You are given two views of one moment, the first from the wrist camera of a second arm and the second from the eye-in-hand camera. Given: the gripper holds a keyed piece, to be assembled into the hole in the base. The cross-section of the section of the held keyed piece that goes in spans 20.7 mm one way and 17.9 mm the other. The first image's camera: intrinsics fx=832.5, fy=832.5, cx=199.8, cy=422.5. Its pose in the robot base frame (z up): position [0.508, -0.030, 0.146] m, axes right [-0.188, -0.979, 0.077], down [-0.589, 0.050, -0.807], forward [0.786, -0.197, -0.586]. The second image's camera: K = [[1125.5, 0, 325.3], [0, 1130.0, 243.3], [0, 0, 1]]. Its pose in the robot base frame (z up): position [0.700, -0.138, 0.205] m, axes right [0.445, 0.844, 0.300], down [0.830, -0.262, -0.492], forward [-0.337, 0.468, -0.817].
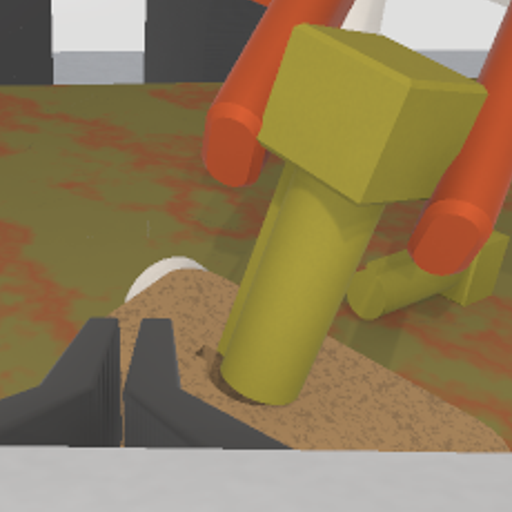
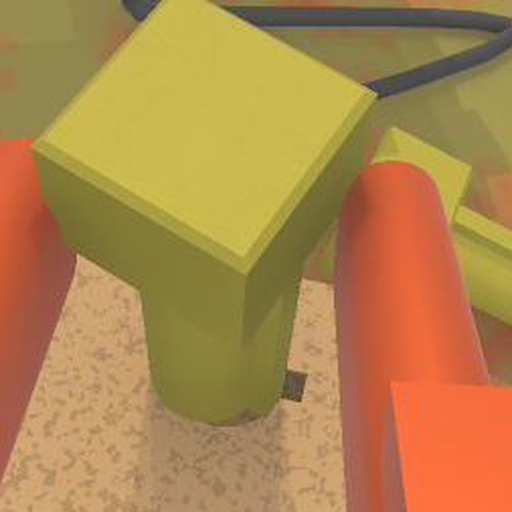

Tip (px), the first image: [260, 378]
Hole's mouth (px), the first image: [246, 376]
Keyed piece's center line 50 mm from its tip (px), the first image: [353, 155]
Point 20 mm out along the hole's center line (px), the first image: [277, 301]
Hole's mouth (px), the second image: [228, 371]
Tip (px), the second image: [208, 366]
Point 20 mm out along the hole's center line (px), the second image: [229, 305]
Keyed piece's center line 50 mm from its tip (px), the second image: [209, 203]
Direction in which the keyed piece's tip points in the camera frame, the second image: [-0.09, 0.46, 0.88]
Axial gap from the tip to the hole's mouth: 1.1 mm
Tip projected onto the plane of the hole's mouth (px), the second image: [208, 369]
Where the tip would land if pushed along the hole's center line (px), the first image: [258, 382]
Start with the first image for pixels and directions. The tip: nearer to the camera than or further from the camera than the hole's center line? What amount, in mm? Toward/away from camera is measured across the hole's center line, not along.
Nearer, 0.4 mm
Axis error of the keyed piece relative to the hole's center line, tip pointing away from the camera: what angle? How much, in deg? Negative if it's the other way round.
-5.8
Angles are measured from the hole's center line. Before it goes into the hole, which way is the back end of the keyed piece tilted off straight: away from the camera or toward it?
The back end is tilted 5.8° away from the camera.
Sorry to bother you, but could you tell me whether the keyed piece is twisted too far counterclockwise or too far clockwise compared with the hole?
Clockwise
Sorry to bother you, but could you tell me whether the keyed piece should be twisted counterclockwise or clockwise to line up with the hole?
Counterclockwise
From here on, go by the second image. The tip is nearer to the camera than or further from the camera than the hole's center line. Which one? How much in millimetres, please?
Further, 0.4 mm
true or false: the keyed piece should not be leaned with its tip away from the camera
true
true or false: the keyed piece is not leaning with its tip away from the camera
false
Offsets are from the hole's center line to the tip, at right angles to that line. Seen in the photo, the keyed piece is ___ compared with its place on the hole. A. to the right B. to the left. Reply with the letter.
B
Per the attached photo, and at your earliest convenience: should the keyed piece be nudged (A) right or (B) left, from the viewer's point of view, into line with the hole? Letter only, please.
A
